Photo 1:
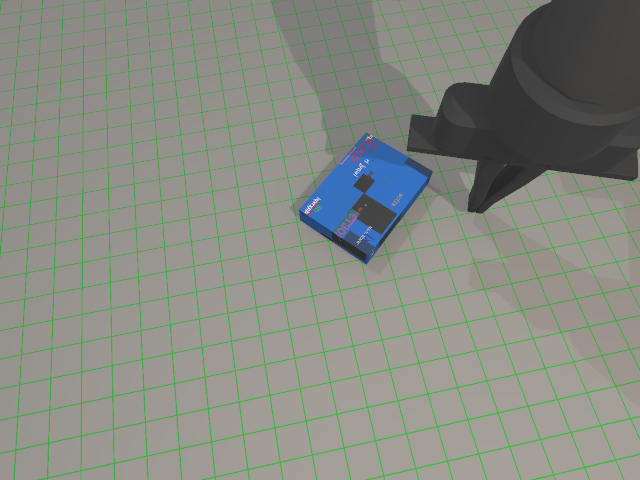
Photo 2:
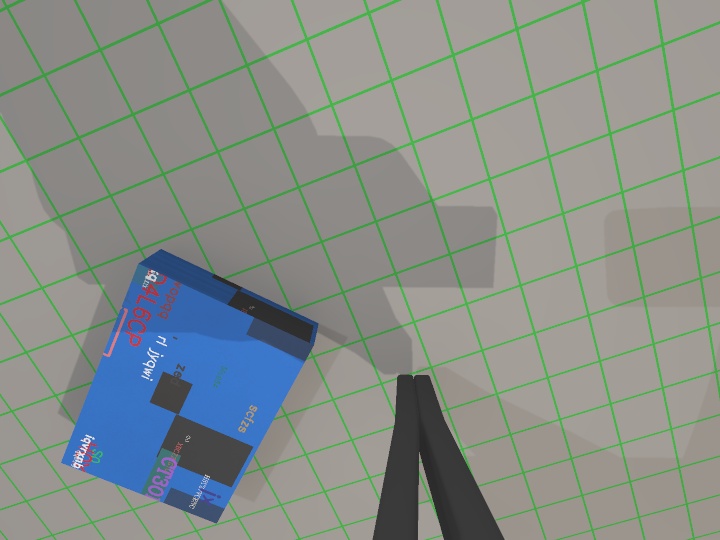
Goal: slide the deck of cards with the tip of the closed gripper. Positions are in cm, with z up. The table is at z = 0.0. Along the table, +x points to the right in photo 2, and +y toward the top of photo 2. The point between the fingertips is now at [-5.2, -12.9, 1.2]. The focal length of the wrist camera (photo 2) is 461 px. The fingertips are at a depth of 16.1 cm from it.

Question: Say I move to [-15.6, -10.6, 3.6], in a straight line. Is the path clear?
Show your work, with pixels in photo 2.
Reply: Path of the gripper's tip: [412, 390] to [55, 366]
Height above the table: 1.2 cm to 3.6 cm
Nothing is in the way.
Answer: Yes
